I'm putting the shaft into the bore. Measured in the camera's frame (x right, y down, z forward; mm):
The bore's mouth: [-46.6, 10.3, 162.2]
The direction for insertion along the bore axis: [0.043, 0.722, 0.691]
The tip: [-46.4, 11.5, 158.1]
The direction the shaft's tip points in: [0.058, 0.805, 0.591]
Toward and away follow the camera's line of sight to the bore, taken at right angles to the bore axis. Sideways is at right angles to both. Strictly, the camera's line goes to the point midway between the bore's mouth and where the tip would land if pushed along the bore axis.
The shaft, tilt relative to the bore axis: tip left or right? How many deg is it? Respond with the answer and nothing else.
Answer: 2° left
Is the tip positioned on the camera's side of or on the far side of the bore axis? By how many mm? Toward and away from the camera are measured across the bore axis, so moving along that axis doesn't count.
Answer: 3.5 mm to the camera's side
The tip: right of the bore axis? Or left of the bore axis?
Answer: Left
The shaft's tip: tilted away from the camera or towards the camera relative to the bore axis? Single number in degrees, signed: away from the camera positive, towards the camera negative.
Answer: -7
